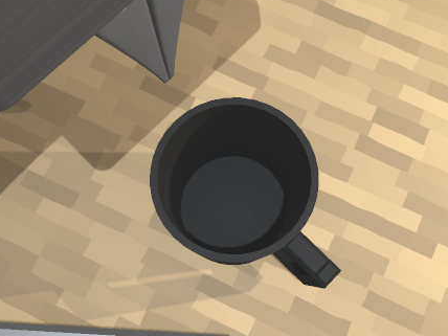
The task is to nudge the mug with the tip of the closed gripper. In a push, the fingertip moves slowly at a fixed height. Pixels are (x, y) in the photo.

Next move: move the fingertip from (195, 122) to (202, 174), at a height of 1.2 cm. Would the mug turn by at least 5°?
Yes
